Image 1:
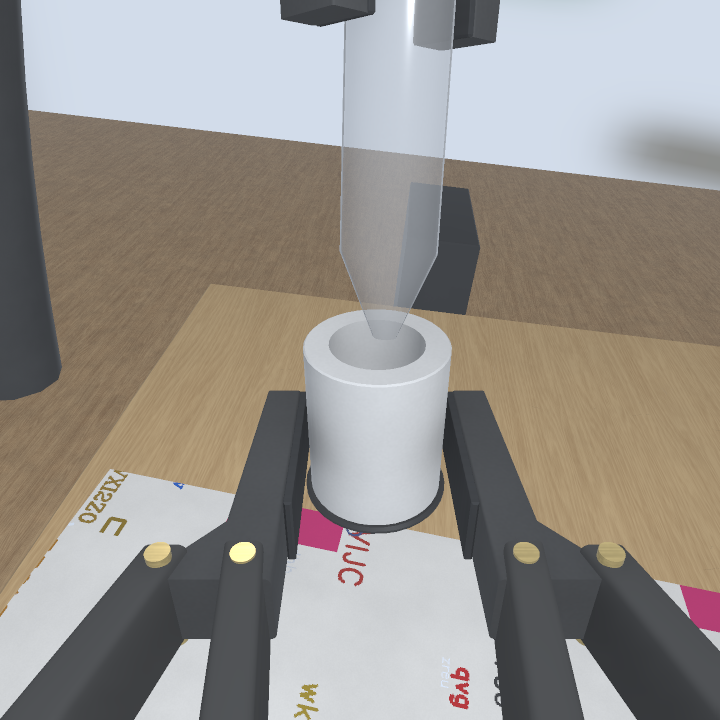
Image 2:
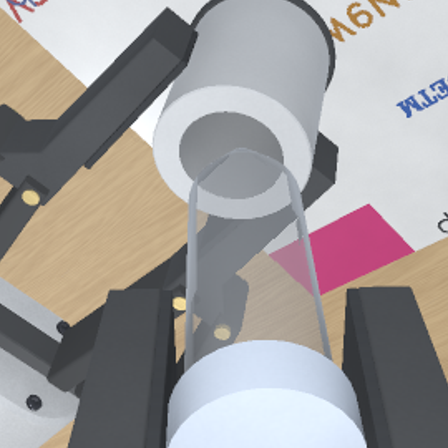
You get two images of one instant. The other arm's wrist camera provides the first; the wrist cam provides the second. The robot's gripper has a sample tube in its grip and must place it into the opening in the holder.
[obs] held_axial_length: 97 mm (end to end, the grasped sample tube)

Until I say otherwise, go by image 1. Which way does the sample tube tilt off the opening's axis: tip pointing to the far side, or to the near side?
near side
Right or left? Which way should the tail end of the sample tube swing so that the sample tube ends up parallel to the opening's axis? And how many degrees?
left, 1.4°
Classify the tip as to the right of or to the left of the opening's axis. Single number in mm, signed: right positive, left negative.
2
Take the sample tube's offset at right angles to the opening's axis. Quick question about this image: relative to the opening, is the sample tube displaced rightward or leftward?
It's displaced rightward.
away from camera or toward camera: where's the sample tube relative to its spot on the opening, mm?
away from camera, 2 mm
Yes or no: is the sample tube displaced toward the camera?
No
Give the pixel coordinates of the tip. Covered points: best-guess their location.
(384, 336)
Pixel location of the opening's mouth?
(377, 343)
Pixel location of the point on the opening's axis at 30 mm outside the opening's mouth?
(378, 224)
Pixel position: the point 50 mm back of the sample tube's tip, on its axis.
(394, 117)
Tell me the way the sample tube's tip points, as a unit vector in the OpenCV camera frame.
[-0.03, 0.95, 0.31]
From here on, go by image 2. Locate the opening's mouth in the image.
(230, 156)
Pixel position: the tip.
(241, 159)
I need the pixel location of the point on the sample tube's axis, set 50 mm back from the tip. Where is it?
(251, 280)
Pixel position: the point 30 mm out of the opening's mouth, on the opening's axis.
(206, 242)
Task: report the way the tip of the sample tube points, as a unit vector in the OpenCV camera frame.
[0.00, -0.50, 0.87]
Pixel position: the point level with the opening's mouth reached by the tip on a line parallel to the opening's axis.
(241, 157)
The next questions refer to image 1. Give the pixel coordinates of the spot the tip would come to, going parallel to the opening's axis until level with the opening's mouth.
(384, 339)
